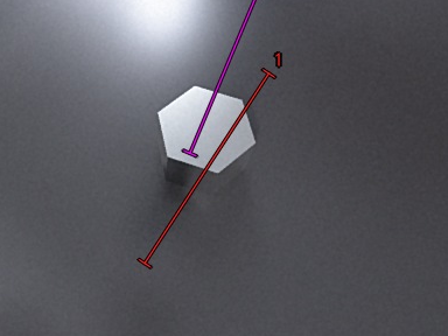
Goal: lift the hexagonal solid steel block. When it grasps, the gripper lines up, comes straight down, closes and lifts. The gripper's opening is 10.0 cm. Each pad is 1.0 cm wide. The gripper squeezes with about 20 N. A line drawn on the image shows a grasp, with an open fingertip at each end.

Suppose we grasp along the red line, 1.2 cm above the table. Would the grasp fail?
No
